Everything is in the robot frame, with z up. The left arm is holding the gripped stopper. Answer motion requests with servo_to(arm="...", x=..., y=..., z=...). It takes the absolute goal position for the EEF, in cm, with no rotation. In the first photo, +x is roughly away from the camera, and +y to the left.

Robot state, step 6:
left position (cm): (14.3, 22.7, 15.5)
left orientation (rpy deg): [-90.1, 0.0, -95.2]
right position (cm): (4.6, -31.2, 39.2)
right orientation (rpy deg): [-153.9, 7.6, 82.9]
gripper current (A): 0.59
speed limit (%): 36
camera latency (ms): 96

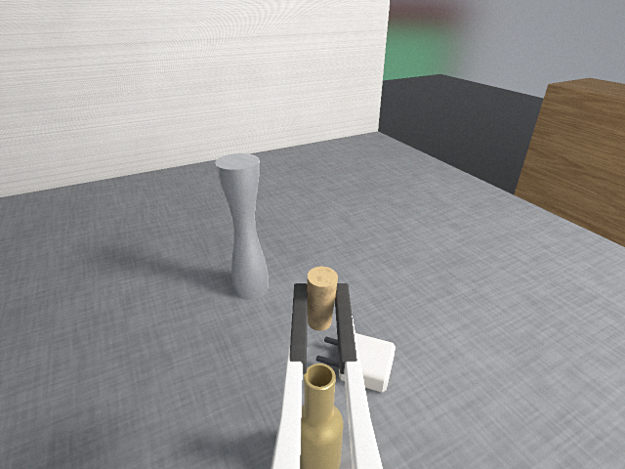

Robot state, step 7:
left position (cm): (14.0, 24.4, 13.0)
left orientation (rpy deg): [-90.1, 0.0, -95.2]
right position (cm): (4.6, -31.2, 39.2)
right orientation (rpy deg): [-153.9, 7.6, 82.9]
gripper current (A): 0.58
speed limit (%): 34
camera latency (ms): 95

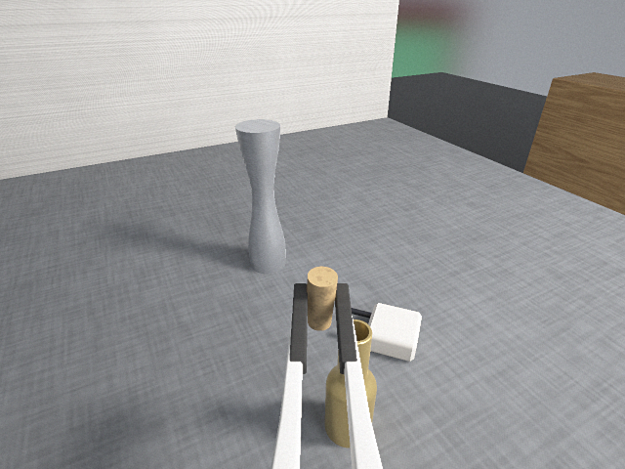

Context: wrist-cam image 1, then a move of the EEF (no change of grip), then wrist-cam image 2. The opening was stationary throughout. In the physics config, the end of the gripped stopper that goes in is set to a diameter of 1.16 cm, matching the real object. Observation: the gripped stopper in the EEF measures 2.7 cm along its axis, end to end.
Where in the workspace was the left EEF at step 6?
(14.3, 22.7, 15.5)
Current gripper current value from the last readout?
0.58 A
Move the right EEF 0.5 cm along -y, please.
servo_to(arm="right", x=4.6, y=-31.7, z=39.2)
